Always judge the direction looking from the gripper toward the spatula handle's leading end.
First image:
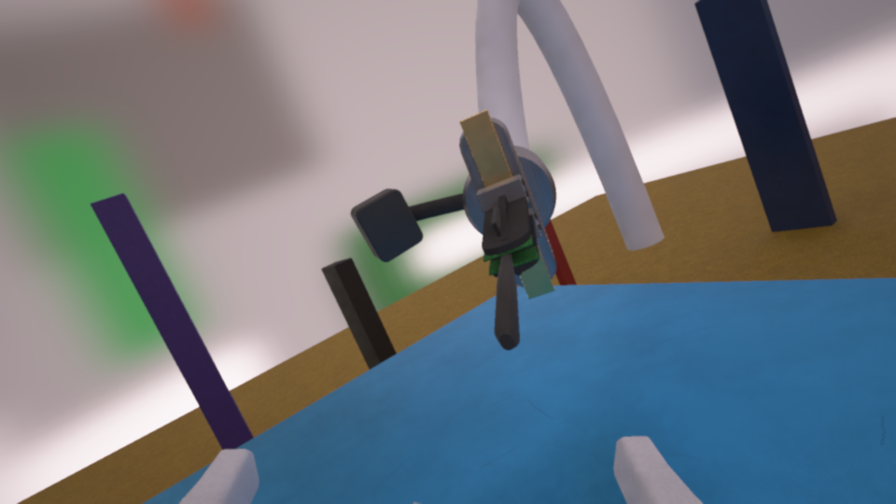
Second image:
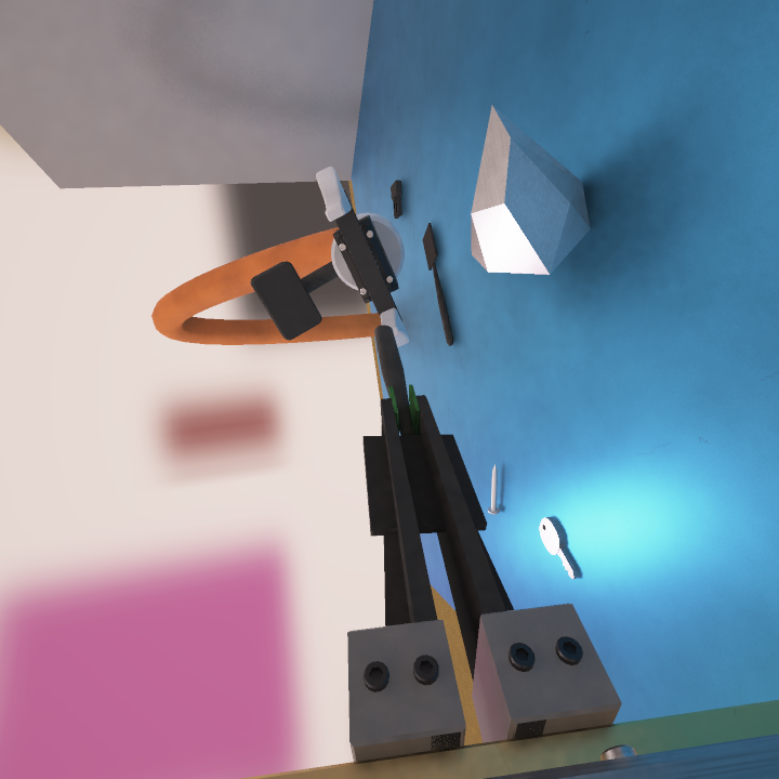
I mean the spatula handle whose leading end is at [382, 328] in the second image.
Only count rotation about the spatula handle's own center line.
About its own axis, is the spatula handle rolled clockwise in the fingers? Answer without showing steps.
Yes
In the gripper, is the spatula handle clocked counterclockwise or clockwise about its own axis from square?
Clockwise
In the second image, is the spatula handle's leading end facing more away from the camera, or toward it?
Away
